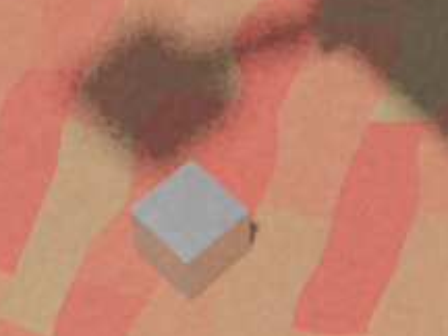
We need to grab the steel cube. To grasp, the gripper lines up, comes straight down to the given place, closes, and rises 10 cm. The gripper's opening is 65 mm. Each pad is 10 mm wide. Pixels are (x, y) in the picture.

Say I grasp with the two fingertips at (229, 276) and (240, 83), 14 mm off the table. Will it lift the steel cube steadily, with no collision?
No.
